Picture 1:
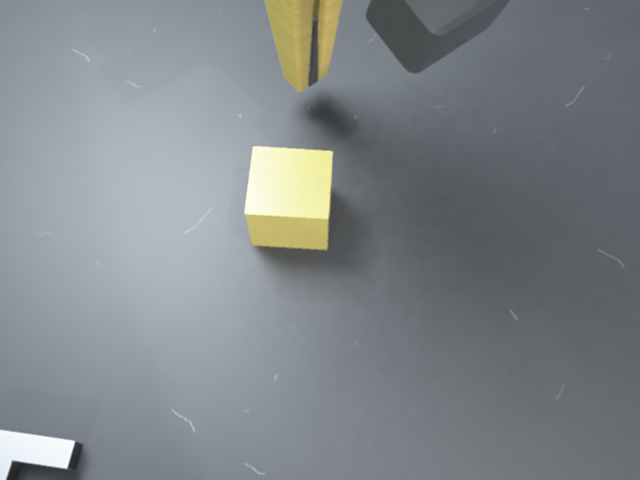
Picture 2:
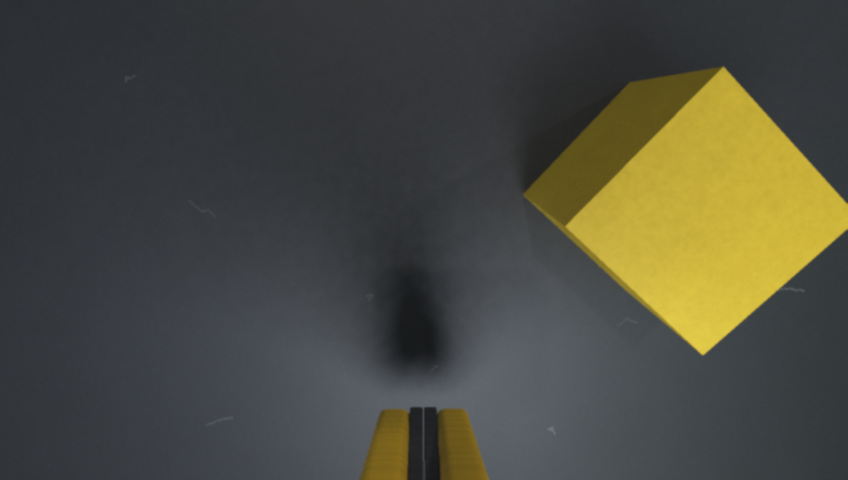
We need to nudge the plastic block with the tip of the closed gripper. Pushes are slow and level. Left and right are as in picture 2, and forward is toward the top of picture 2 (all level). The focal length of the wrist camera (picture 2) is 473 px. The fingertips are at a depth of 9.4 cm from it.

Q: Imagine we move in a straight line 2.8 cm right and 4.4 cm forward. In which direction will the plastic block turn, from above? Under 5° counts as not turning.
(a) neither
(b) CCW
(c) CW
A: c
